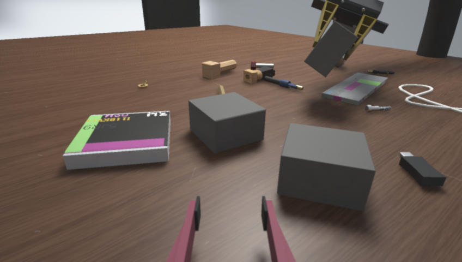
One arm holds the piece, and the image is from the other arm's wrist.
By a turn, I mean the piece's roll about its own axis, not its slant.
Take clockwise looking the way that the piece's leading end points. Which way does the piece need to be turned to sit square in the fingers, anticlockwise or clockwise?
clockwise
